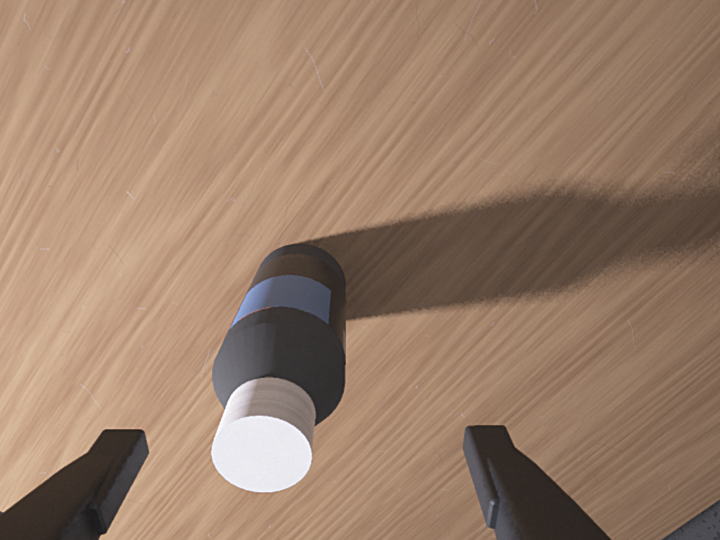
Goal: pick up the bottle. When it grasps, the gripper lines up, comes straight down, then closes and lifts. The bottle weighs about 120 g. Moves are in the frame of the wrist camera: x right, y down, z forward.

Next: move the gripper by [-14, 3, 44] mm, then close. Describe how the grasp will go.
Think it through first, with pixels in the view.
Open fingertips: [166, 401] and [392, 399]
Their height above the table: 87 mm
Way in: clear.
The fingers overlap it by 28 mm from their tips.
Width at the pads: 37 mm
Once gripped, the pads press on it about 30° from head-on.
Weight: about 120 g
Center of mass: [289, 335], 3 mm horizontally from the middle of where it's gripped
The pads can hold that.
Answer: It's held firmly, and lifts cleanly.

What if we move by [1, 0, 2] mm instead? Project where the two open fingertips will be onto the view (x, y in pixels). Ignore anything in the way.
[157, 438] and [466, 434]
